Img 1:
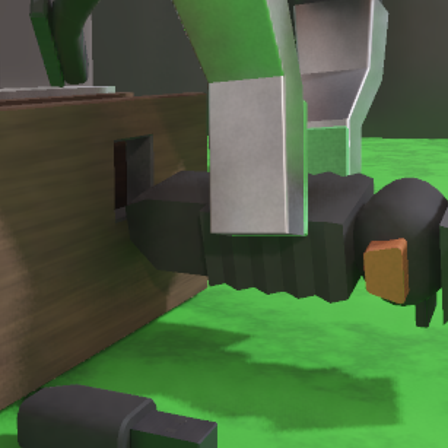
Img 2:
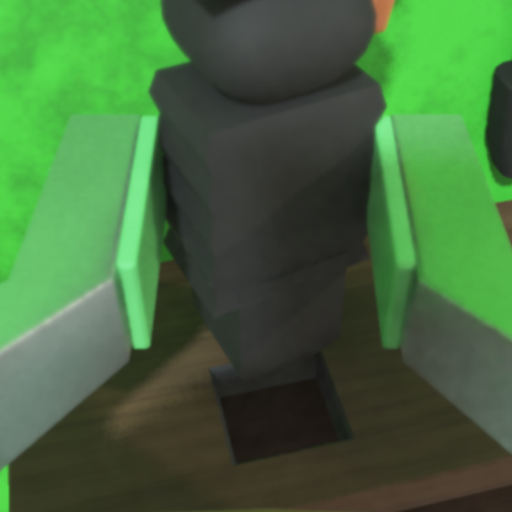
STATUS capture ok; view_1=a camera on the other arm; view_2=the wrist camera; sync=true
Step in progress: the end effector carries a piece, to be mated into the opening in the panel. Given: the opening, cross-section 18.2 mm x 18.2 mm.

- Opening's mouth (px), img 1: (134, 176)
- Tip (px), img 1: (136, 215)
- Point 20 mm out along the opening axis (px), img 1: (210, 181)
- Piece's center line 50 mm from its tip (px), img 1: (339, 234)
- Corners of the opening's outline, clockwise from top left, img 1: (115, 142), (152, 136), (153, 208), (116, 220)
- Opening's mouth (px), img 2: (278, 402)
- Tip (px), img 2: (264, 356)
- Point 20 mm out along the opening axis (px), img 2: (277, 316)
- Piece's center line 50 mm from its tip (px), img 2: (266, 107)
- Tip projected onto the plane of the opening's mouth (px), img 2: (264, 357)
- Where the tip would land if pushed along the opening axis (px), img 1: (135, 215)

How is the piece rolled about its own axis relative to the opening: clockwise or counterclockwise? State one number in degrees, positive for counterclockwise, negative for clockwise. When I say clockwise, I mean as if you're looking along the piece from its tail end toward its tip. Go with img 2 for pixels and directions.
15

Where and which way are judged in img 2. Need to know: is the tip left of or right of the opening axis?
Left

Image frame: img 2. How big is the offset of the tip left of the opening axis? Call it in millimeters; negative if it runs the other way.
2.2

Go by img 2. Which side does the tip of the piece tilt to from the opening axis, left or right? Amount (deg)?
Left, 2°

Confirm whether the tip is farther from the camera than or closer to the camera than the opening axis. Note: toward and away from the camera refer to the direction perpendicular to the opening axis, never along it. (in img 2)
Farther

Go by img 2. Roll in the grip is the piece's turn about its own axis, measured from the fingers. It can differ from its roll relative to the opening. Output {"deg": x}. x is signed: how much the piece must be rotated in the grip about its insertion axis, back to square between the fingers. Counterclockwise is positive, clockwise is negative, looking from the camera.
{"deg": -28}

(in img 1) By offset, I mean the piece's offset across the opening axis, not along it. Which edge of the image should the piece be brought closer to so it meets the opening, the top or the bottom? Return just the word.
top

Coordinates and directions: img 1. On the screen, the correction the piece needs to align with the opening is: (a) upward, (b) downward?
(a) upward
